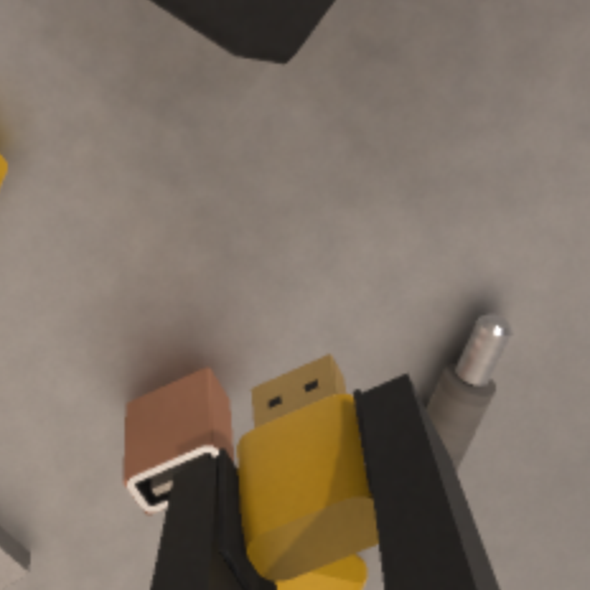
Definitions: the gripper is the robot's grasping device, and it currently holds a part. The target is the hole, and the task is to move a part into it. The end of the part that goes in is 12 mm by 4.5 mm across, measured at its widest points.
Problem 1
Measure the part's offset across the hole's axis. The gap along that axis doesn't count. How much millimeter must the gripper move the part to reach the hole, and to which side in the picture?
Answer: 17.7 mm to the left
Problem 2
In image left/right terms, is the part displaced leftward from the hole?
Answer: No
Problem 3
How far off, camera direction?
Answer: 20.7 mm too close to the camera.
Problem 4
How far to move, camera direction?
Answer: 20.7 mm away from the camera.
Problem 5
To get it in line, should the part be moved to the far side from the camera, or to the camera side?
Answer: To the far side from the camera, 20.7 mm.
